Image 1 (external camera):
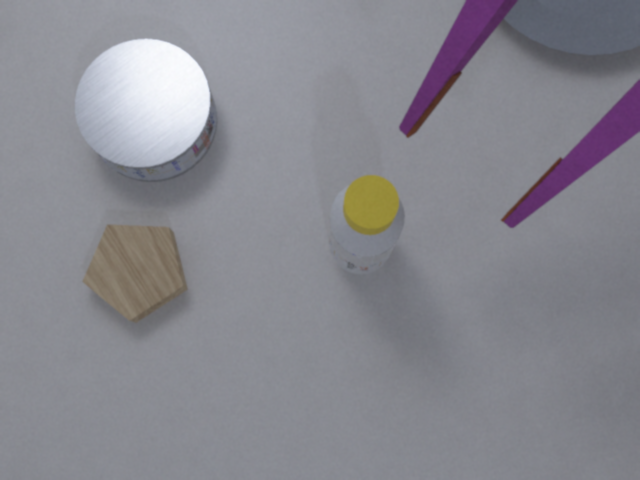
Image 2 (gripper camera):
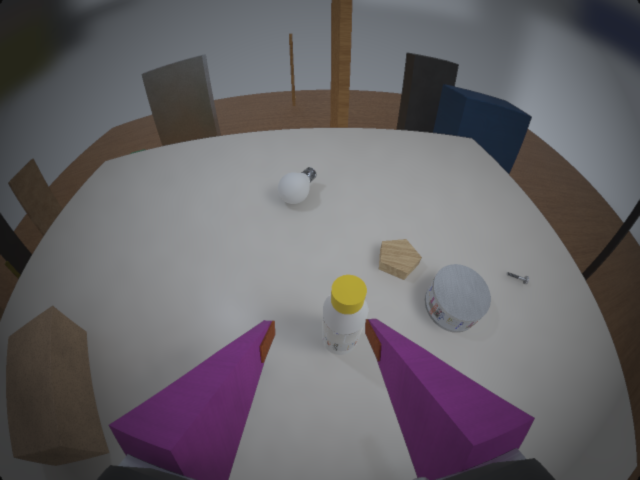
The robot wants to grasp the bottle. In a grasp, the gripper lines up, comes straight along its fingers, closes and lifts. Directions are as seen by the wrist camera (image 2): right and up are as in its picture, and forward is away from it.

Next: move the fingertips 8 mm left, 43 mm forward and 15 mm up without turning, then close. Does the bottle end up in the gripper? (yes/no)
no

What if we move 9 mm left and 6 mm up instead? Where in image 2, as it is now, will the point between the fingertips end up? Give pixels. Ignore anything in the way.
(306, 318)

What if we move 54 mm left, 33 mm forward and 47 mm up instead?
(251, 254)

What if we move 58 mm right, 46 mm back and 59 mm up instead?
(439, 238)

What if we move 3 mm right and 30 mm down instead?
(324, 366)
